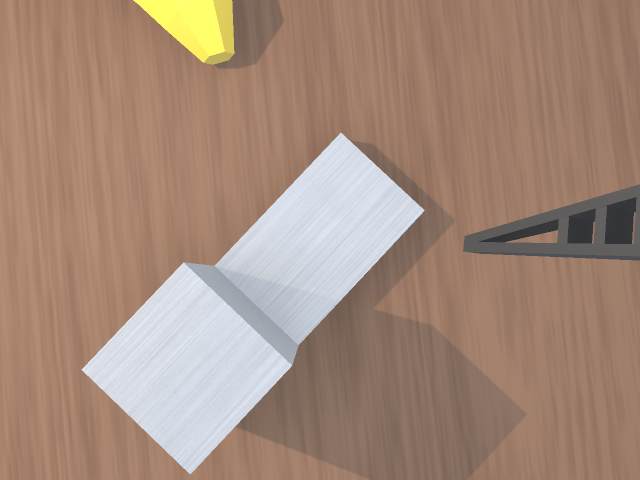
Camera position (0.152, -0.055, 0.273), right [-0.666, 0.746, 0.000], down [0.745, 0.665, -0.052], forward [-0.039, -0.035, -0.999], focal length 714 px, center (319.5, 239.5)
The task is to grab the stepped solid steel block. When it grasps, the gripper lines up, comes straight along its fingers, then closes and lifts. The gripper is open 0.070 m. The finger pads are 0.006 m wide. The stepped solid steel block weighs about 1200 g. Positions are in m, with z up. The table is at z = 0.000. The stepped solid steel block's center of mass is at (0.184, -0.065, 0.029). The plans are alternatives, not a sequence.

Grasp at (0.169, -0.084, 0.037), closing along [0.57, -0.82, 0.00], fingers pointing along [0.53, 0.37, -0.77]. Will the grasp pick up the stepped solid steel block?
No.

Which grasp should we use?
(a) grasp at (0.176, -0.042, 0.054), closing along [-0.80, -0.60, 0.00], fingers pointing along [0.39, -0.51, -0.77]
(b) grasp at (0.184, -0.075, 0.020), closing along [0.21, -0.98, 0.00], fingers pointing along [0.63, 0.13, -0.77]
(b)
